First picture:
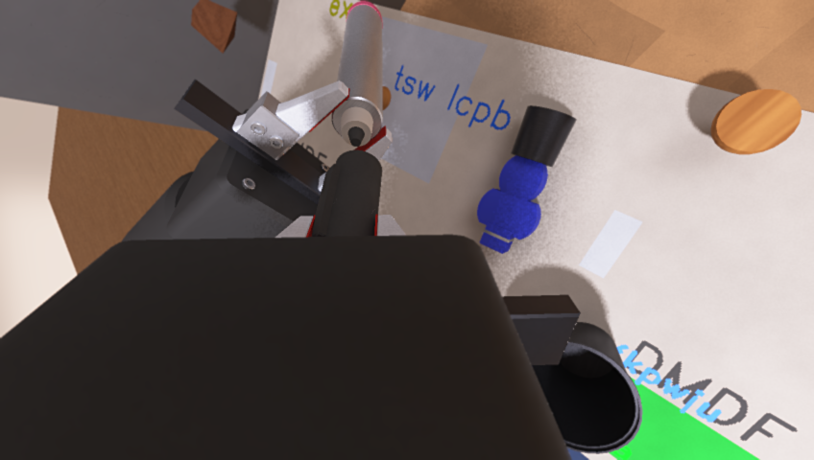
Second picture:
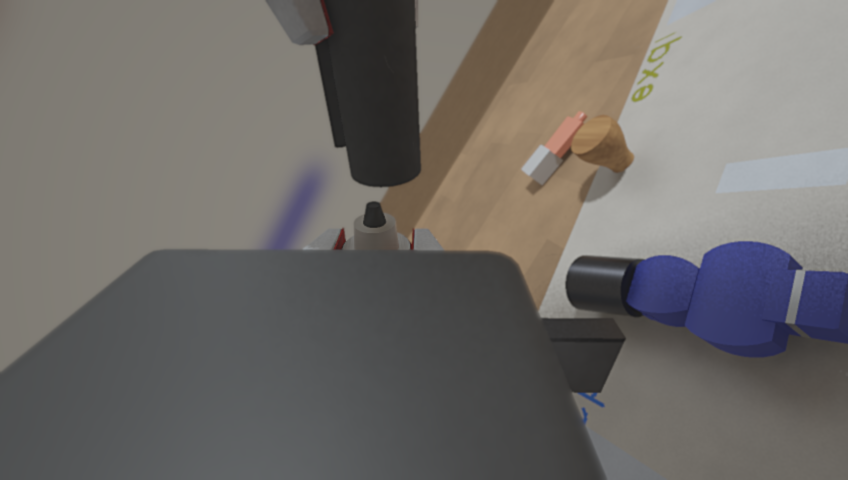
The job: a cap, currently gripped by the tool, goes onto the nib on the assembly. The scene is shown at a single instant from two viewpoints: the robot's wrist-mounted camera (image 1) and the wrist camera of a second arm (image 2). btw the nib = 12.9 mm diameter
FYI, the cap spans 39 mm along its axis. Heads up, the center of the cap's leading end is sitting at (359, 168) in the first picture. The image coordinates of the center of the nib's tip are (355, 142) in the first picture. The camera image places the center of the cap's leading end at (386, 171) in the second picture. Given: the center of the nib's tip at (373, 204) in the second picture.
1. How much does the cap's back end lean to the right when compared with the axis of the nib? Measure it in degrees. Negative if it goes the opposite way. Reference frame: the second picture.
-3
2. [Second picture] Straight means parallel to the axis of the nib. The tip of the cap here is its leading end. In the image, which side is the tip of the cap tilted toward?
Right
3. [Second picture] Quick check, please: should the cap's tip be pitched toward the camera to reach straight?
Yes
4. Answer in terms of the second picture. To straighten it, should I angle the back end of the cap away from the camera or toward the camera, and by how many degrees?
Away from the camera, 3 degrees
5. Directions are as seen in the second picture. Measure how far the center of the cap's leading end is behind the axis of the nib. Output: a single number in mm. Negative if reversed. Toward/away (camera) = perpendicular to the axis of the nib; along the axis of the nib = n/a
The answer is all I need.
-2.3
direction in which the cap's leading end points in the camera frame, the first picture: [0.03, -0.80, 0.60]
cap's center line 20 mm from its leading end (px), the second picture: (376, 82)
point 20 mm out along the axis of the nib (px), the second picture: (366, 127)
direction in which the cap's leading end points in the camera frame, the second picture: [0.04, 0.79, 0.62]
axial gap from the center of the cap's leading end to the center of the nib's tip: 9.9 mm
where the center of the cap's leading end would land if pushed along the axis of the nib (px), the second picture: (388, 207)
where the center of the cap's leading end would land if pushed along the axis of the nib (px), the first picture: (360, 151)
